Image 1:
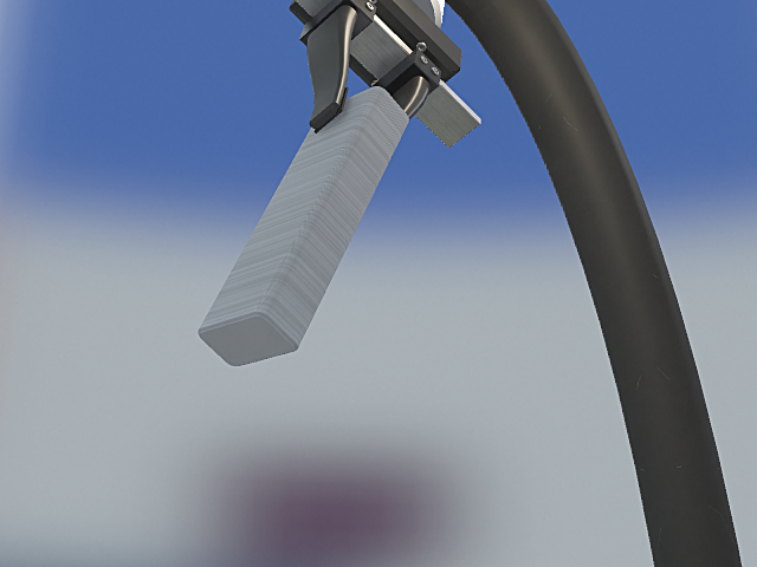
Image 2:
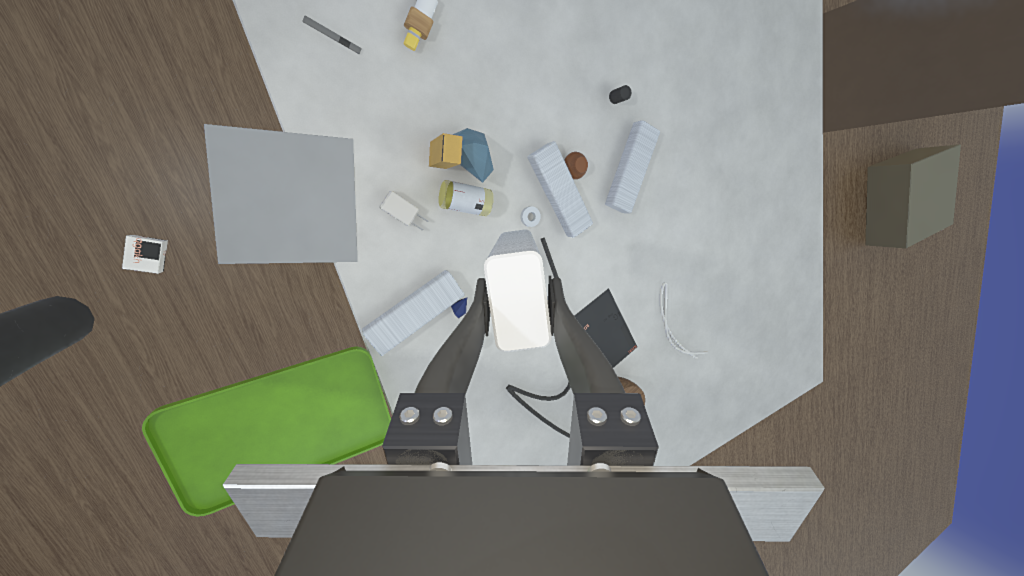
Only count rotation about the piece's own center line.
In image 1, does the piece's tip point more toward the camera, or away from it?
Toward
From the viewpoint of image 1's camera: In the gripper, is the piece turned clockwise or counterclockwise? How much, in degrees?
Clockwise, 7°
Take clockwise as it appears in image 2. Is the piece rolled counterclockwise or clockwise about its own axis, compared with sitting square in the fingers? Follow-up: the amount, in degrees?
Counterclockwise, 7°
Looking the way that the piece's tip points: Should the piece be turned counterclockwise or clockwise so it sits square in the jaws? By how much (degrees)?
Clockwise, 7°
